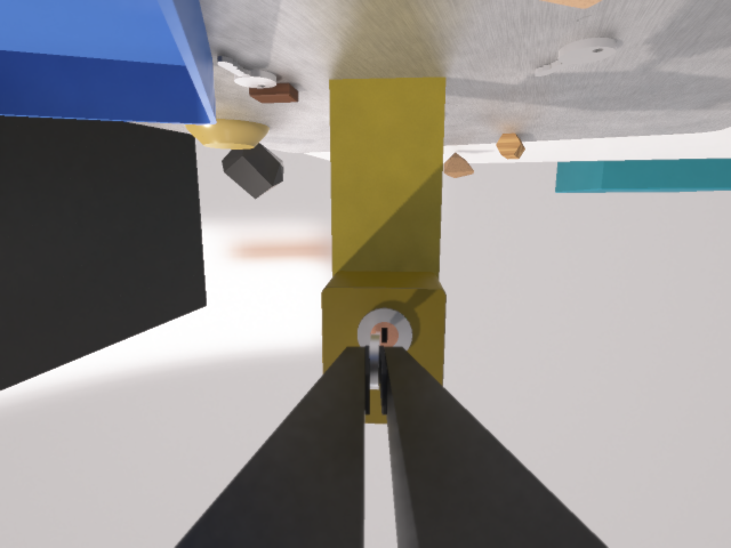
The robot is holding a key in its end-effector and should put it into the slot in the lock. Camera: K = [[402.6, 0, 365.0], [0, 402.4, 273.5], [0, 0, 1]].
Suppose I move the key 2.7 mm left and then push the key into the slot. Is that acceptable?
Not yet. That move goes the wrong way. Swing the key's back end 2° to the far side, pivoting on its tip. Move the key 2.7 mm right. Then guide it straight in.
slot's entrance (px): (384,335)
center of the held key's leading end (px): (378,336)
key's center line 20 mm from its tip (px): (376,351)
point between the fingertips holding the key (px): (374,362)
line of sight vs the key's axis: 17°
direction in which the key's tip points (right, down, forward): [0.07, -0.14, 0.99]
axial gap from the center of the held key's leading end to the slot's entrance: 2.4 mm
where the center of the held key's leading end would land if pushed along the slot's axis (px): (378,335)
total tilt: 2°
